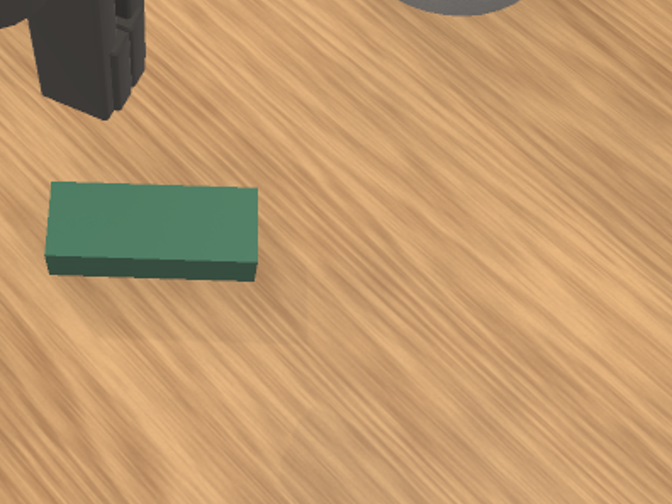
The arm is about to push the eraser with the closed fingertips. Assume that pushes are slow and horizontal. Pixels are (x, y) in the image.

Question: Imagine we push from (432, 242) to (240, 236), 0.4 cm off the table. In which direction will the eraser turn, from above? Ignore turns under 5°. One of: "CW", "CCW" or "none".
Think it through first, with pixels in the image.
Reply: In the image, it goes mostly left.
The center of mass is at (153, 231).
The push's line passes through the center of mass.
Pushing left, through the center of mass, slides it with almost no turn.
Answer: none
